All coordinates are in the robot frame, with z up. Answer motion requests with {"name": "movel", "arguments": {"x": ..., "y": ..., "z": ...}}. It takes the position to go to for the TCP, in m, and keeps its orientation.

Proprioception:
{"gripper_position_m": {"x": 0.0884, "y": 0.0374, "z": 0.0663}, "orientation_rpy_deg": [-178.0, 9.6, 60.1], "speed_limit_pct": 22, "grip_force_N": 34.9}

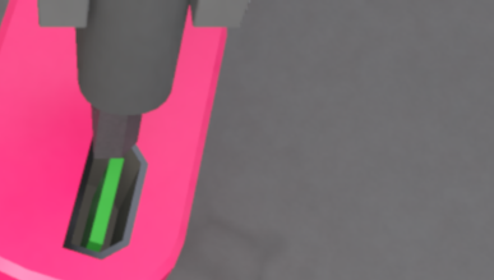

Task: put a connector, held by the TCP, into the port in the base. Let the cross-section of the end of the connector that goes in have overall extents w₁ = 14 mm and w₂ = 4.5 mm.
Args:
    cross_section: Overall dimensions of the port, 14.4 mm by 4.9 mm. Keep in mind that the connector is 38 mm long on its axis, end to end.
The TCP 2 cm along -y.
{"name": "movel", "arguments": {"x": 0.0884, "y": 0.0174, "z": 0.0663}}

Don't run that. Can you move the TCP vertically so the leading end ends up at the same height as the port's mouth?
{"name": "movel", "arguments": {"x": 0.0884, "y": 0.0374, "z": 0.0627}}

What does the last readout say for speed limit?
22%
